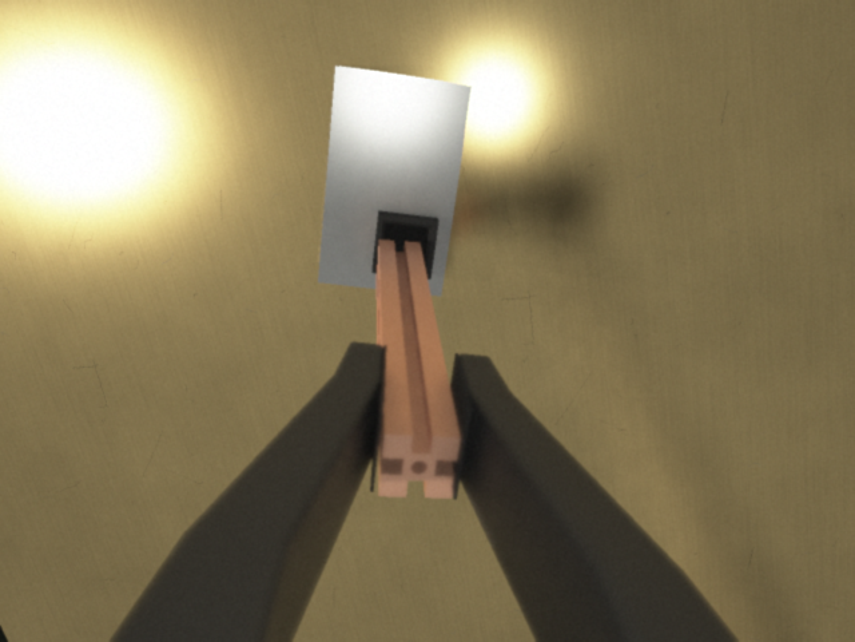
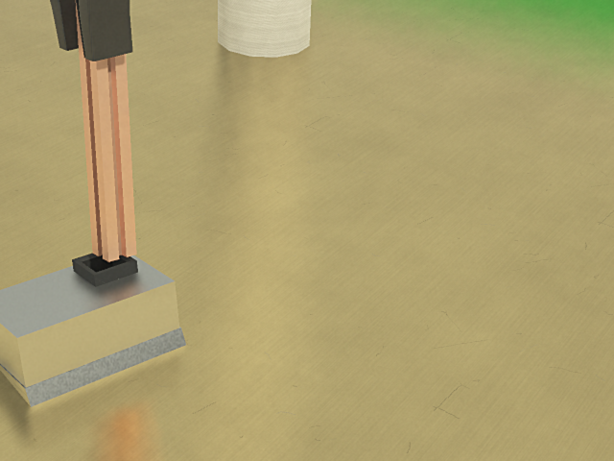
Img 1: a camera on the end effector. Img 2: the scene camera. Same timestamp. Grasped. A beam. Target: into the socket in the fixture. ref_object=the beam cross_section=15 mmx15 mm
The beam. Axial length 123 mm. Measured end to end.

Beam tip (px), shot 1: (397, 260)
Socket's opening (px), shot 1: (405, 247)
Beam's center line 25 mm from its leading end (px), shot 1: (400, 285)
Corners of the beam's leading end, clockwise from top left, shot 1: (378, 239), (419, 242), (416, 280), (376, 278)
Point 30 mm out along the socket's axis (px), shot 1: (406, 268)
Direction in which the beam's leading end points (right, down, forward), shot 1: [-0.08, -0.42, 0.90]
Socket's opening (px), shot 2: (104, 260)
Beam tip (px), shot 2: (114, 253)
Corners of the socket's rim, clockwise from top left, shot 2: (80, 259), (111, 249), (127, 260), (97, 270)
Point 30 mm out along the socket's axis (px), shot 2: (96, 201)
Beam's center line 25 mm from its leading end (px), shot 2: (111, 203)
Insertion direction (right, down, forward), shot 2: [0.04, 0.91, 0.41]
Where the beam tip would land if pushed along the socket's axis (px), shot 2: (115, 258)
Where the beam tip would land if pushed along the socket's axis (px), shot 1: (397, 258)
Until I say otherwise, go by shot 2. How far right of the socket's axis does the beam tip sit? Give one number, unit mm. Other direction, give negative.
5
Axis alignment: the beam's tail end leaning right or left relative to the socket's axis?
Right
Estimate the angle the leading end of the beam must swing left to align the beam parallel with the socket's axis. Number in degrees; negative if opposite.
-3.6
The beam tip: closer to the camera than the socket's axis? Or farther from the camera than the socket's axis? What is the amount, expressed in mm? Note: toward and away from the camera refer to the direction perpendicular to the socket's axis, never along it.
0 mm
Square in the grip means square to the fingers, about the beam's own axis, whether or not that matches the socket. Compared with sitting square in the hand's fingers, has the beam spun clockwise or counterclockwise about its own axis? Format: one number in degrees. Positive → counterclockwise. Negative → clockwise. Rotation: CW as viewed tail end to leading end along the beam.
2.1
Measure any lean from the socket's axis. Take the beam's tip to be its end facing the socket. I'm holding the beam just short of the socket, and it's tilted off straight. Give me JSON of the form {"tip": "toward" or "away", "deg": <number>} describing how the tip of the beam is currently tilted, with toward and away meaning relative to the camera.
{"tip": "toward", "deg": 4.0}
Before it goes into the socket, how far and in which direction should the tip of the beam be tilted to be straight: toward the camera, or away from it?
4.0° away from the camera
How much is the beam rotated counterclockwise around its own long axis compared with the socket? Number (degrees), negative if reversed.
2.3
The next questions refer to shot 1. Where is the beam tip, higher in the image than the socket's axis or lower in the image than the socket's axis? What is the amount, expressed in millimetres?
4 mm lower
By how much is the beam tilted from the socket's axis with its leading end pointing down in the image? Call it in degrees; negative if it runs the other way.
-5.2
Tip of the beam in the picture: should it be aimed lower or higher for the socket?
lower
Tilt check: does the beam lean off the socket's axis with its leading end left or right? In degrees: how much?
1.4° left
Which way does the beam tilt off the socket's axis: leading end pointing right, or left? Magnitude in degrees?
1.4° left
